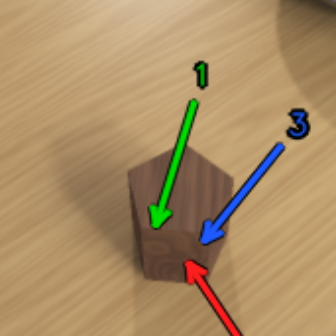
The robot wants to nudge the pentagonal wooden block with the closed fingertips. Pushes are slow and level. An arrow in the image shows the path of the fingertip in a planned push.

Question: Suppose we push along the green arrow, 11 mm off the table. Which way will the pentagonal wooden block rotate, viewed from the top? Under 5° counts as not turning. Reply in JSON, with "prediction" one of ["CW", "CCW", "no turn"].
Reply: {"prediction": "CCW"}

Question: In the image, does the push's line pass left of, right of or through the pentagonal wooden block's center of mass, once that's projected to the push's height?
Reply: Left of it

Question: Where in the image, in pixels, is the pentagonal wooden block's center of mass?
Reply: [178, 218]

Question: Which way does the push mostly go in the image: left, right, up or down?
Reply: down
